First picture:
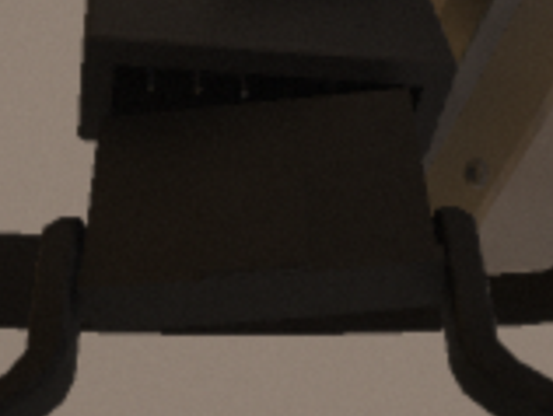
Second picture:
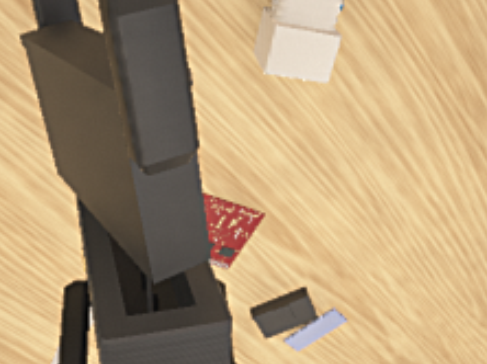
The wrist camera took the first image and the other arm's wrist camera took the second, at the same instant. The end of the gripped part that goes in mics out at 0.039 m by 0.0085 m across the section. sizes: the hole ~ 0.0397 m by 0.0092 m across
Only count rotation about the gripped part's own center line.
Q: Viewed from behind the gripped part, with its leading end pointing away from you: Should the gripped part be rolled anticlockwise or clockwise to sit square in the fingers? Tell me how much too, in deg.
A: 6° clockwise

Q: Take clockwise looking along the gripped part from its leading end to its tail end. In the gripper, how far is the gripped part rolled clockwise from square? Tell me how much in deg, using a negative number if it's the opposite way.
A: +6

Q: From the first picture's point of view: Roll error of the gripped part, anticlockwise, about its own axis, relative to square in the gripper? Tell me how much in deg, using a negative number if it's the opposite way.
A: +6
